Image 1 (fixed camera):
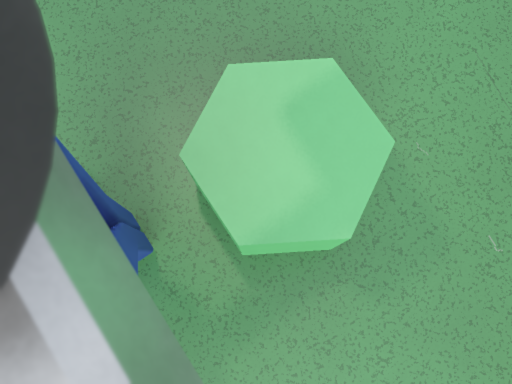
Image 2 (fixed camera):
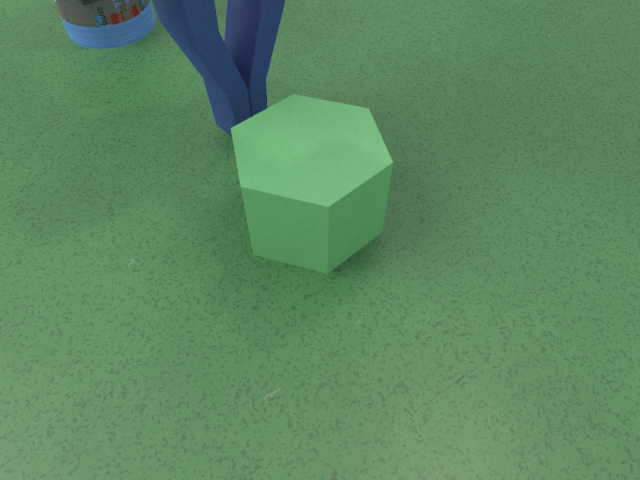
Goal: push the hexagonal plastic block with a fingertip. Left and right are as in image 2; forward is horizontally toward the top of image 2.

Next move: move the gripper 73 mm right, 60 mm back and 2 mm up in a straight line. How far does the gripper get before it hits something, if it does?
About 28 mm
